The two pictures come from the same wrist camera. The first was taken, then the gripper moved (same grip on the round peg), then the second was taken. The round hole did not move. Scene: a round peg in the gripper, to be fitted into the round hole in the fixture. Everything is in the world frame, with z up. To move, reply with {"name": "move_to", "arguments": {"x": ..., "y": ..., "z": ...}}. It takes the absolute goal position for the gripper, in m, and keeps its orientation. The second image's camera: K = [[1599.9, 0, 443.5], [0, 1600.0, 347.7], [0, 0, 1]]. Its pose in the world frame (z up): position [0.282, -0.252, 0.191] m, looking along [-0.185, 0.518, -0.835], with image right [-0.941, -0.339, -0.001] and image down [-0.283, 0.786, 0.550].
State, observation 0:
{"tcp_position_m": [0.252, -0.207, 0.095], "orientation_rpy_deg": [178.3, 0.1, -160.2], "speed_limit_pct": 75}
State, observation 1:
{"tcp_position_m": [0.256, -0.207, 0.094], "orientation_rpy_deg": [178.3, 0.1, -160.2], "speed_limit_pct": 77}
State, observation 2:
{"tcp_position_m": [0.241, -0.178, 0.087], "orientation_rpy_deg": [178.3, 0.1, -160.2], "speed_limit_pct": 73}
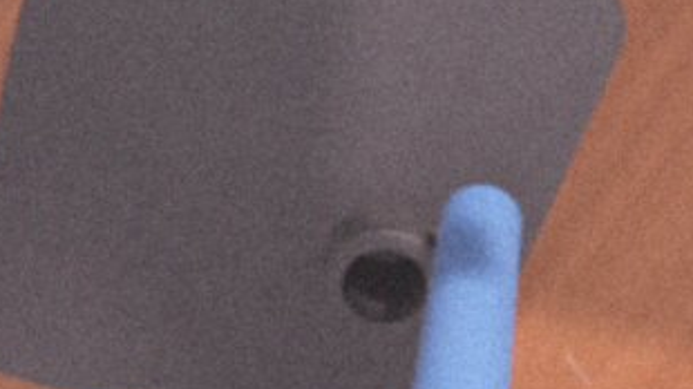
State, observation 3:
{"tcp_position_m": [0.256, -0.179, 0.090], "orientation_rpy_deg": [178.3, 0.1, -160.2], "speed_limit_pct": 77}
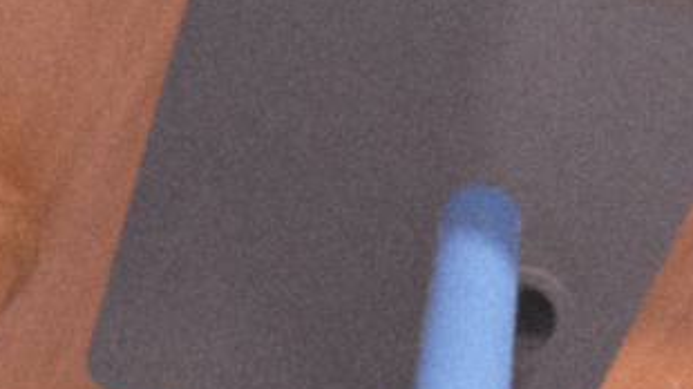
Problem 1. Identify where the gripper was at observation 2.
[0.241, -0.178, 0.087]
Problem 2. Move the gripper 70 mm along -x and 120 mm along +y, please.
{"name": "move_to", "arguments": {"x": 0.186, "y": -0.059, "z": 0.090}}
